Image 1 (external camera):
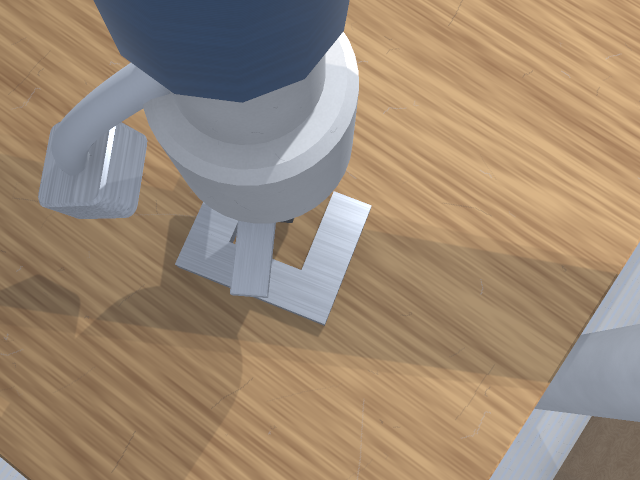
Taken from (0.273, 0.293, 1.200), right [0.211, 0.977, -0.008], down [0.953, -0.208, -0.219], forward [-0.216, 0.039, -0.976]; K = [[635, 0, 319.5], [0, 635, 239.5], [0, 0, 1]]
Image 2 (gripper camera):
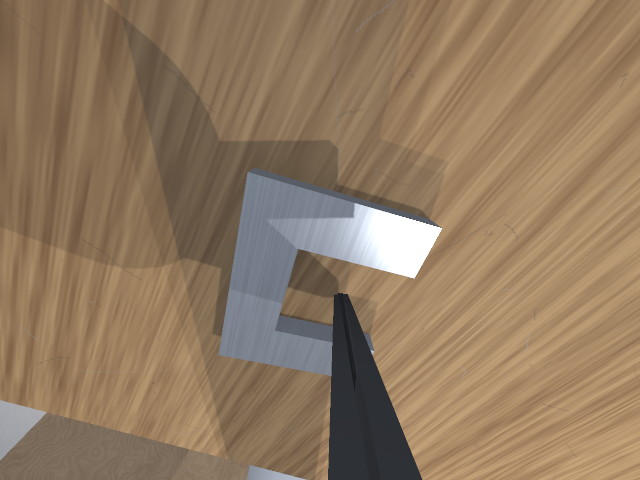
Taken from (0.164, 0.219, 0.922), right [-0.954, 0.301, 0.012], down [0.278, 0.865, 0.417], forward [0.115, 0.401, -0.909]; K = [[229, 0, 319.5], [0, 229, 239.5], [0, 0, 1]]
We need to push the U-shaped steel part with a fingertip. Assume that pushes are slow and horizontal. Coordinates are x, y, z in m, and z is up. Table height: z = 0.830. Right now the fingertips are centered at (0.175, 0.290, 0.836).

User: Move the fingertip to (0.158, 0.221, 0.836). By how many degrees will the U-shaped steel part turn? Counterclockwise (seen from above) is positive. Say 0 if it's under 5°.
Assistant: 24
